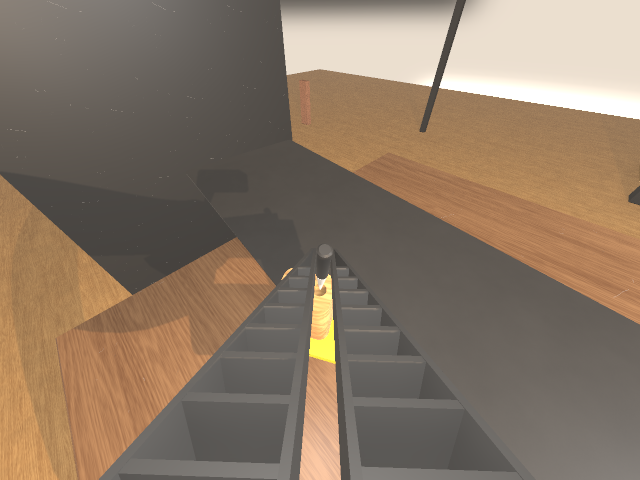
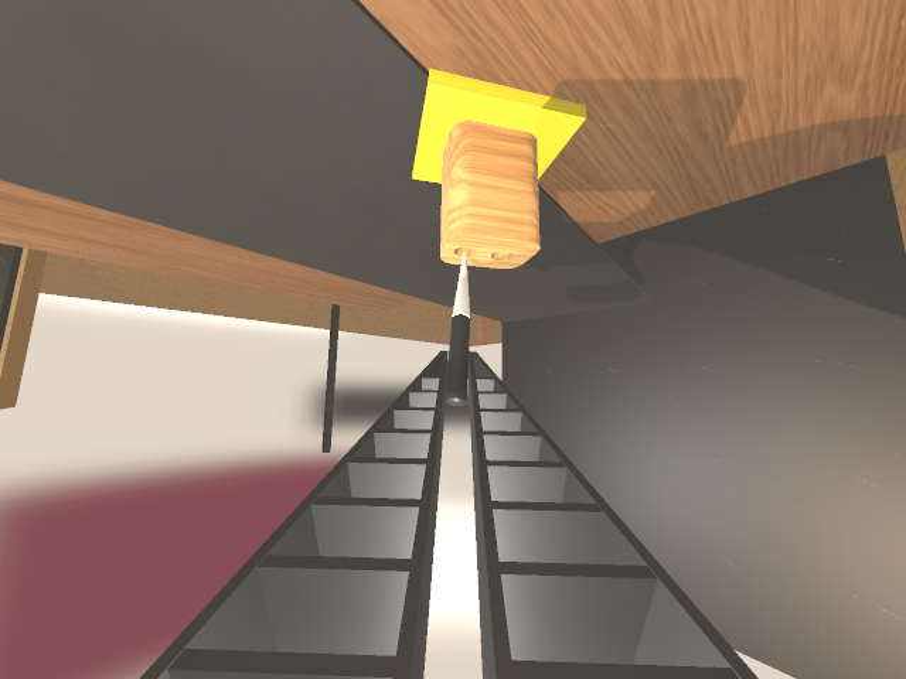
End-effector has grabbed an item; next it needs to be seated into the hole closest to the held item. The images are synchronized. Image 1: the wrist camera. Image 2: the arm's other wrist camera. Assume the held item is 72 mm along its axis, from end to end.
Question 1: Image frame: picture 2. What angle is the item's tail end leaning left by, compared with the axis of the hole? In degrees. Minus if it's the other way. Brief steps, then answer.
Tip at (464, 253)
50 mm back along its center line: (459, 350)
If it were straight, that would be at (464, 359)
The difference has a component of 4.8 px left
At about 2.36 px/mm, that's 4.8 / 2.36 = 2.0 mm
Its tail end leans asin(2.0 / 50) = 2° that way, so its tip points right
Final answer: 2
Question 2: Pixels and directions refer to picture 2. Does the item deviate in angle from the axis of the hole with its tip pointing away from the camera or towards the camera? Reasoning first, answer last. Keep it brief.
If it were straight, the item would be seen about 67° from end-on
It's seen about 49° from end-on
Its tail end leans 67 - 49 = 18° towards the camera, so its tip points away from the camera
Final answer: away
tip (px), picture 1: (320, 288)
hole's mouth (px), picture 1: (319, 289)
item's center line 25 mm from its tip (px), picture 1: (321, 278)
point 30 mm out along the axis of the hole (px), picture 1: (319, 265)
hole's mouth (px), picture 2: (466, 251)
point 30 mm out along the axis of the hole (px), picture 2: (465, 314)
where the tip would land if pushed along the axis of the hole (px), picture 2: (464, 252)
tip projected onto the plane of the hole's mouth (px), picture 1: (320, 288)
